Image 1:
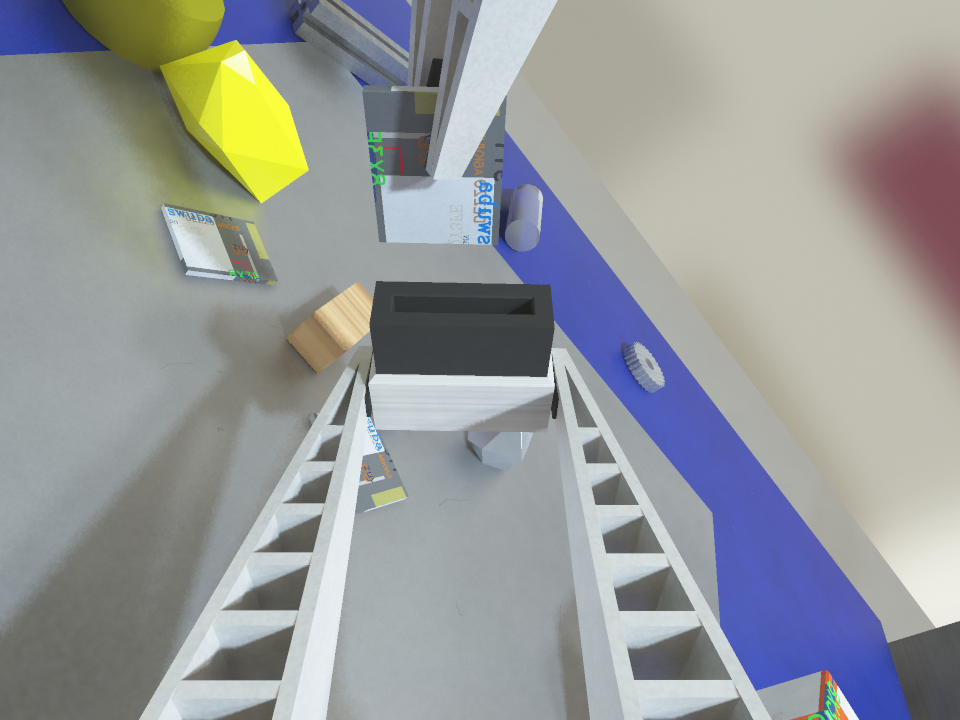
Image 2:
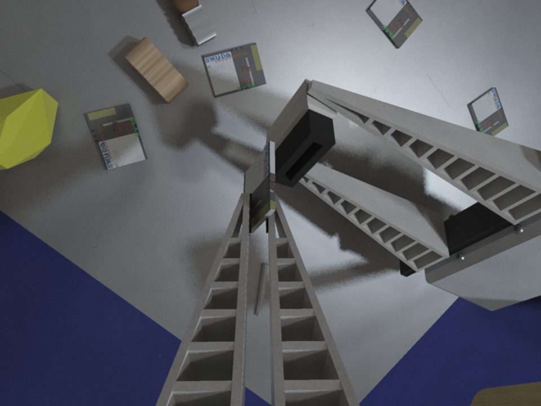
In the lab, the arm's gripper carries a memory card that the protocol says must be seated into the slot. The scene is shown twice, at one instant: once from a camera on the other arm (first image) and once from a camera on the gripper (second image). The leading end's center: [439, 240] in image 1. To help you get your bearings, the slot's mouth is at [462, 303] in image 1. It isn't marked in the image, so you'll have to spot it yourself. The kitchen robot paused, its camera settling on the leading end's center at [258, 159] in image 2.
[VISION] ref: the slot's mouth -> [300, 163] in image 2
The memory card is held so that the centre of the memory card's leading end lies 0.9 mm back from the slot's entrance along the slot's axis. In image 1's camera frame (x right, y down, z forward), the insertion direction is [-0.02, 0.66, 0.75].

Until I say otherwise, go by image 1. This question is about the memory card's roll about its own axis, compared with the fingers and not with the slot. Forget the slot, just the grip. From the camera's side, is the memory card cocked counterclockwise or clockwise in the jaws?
clockwise

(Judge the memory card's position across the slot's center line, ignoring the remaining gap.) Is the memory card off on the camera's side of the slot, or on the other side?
the other side

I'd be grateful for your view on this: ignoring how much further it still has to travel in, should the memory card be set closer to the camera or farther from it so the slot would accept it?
closer

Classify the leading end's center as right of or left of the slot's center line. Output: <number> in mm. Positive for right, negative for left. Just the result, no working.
-4.5

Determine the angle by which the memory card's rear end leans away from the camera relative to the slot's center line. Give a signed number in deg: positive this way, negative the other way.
-0.6
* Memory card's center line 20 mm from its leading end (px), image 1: [436, 153]
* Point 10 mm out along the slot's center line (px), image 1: [463, 262]
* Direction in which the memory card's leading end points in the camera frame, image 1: [-0.02, 0.65, 0.76]
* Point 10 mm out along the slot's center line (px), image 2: [301, 181]
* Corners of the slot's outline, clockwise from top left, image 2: [313, 142], [322, 146], [289, 181], [281, 178]
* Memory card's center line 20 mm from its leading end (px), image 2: [257, 198]
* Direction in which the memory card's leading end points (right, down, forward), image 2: [-0.01, -0.83, 0.56]
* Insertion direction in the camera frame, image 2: [0.00, -0.83, 0.56]
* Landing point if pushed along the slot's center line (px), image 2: [258, 157]
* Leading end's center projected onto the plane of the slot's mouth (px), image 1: [439, 244]
